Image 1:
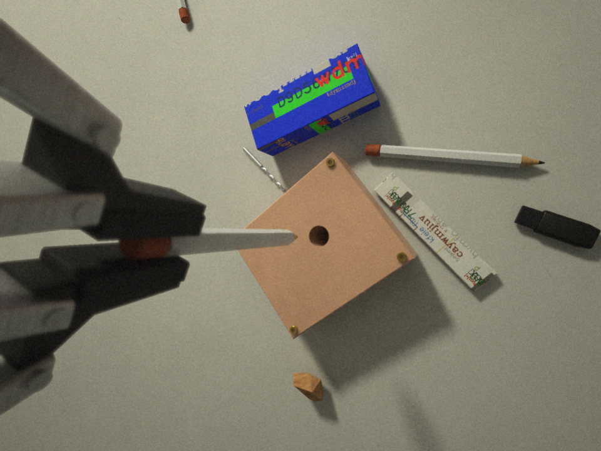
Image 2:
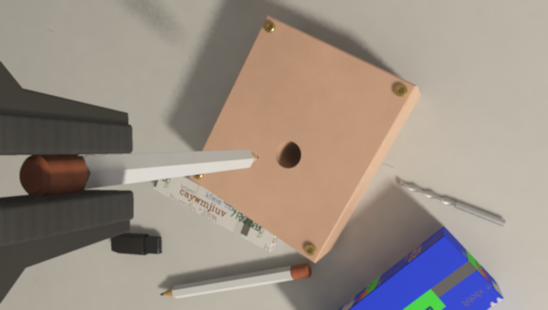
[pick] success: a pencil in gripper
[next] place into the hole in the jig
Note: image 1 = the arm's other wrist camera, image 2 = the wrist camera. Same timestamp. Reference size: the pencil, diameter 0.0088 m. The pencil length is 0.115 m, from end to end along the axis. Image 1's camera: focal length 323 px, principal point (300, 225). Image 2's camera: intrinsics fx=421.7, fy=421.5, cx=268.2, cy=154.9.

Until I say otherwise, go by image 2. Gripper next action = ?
It's lined up and straight, so slide it straight in.
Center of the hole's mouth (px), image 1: (318, 236)
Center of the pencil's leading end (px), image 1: (297, 237)
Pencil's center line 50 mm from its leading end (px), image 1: (254, 238)
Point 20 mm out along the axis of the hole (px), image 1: (308, 237)
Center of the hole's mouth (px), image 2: (288, 154)
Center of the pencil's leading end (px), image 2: (257, 157)
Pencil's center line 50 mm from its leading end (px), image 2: (199, 162)
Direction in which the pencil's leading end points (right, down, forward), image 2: [0.38, -0.03, 0.93]
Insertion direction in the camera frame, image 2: [0.38, -0.01, 0.92]
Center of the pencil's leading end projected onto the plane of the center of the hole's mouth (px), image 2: (287, 156)
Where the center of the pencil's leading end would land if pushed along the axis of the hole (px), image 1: (319, 234)
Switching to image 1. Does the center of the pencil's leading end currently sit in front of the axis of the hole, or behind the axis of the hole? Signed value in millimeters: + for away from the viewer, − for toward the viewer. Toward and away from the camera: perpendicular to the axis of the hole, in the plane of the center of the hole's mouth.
-1
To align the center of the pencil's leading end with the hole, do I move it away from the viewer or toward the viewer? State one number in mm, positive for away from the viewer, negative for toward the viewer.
+1
